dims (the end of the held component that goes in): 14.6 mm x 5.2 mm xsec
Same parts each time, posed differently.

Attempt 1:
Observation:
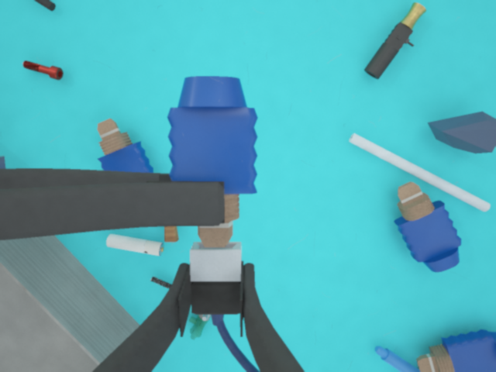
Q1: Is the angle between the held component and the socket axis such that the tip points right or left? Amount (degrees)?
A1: 0°
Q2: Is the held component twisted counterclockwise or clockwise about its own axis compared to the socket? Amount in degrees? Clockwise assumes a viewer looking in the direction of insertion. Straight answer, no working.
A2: 1° counterclockwise
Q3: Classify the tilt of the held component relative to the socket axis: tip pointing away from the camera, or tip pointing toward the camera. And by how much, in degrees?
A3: 1° away
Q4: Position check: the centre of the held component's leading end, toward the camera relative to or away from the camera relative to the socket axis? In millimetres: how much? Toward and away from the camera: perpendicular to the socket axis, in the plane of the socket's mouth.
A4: 6 mm toward
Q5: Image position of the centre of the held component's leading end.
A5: (215, 245)

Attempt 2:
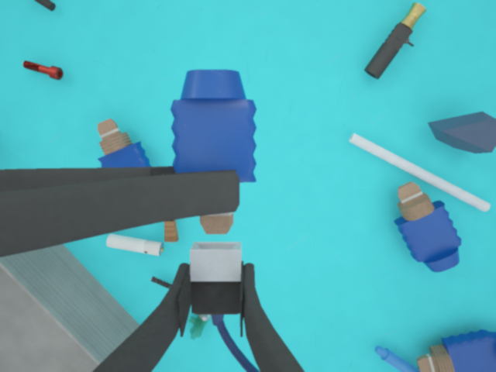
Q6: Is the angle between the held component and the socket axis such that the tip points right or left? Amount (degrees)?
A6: 0°
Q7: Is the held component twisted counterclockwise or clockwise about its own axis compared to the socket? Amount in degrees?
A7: 0°
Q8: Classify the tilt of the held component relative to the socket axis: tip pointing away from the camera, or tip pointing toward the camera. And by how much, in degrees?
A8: 0°
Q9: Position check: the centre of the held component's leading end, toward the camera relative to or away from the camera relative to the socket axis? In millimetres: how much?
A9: 0 mm
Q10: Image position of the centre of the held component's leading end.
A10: (216, 233)

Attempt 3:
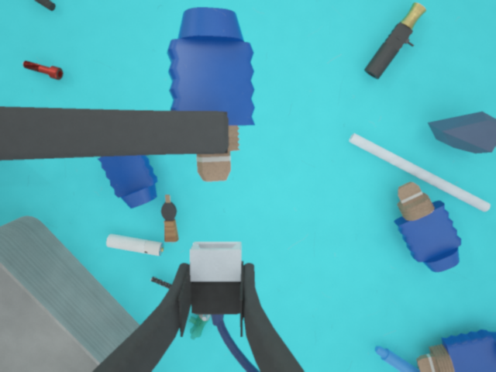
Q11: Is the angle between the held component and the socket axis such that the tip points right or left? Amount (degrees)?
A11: 1° right
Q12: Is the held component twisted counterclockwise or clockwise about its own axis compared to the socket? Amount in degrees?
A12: 16° counterclockwise
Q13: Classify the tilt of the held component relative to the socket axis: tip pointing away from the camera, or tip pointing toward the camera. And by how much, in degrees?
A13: 0°
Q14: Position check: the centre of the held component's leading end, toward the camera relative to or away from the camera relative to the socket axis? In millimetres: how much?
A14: 3 mm away
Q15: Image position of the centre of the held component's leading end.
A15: (215, 180)

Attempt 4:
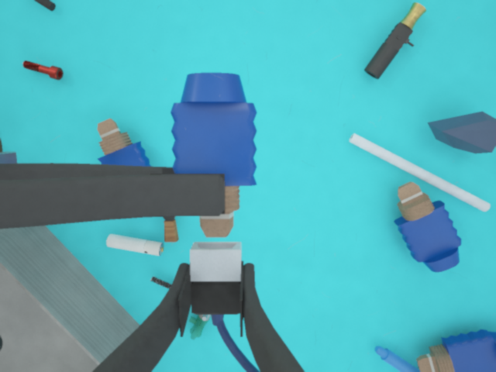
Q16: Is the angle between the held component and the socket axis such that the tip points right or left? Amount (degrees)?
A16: 0°
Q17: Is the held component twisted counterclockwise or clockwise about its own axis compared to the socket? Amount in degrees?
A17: 0°
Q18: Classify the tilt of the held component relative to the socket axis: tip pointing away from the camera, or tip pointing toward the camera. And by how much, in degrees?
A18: 0°
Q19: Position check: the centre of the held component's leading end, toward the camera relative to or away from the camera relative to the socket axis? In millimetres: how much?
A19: 0 mm
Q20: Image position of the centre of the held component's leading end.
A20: (216, 236)

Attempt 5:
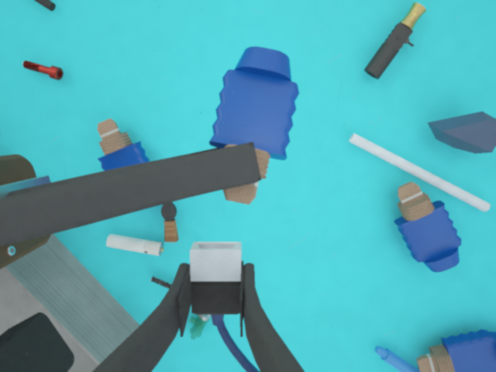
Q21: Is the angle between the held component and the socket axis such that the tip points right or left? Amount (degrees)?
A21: 12° left
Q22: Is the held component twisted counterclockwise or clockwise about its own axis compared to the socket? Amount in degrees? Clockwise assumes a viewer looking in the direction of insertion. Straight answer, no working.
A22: 0°
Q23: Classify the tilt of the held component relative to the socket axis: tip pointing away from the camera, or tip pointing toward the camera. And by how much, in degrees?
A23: 14° toward
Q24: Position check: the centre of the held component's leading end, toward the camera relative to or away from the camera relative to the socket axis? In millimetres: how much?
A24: 3 mm away
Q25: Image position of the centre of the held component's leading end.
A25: (237, 202)

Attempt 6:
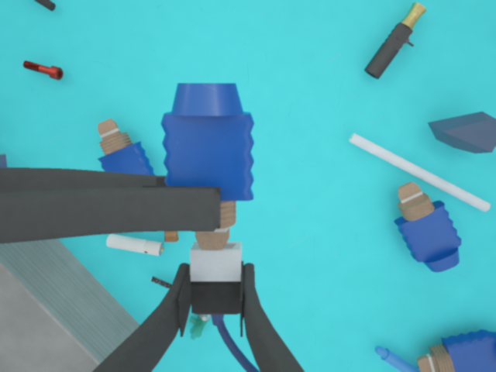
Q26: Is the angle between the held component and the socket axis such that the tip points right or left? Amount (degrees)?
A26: 1° right
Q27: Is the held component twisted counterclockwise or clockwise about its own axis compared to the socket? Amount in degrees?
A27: 0°
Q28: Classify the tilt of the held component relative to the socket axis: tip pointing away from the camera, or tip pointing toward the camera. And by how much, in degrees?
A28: 8° away
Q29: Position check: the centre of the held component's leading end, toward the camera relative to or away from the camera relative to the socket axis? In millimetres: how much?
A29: 4 mm toward
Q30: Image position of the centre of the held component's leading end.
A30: (212, 248)
